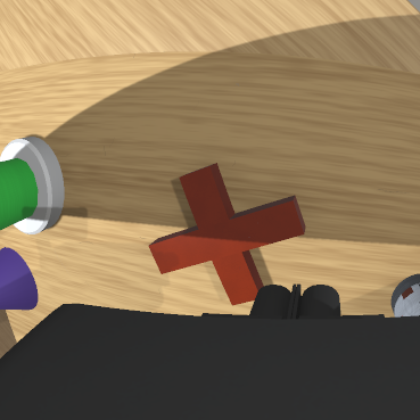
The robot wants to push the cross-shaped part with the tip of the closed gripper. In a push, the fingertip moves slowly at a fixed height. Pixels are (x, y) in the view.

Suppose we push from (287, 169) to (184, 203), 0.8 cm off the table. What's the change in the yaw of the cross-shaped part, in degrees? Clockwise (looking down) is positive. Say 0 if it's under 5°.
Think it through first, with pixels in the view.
In the view, it goes mostly left.
The center of mass is at (223, 236).
The push's line passes above the center of mass.
Pushing left, above the center of mass, turns it counterclockwise.
Answer: -39
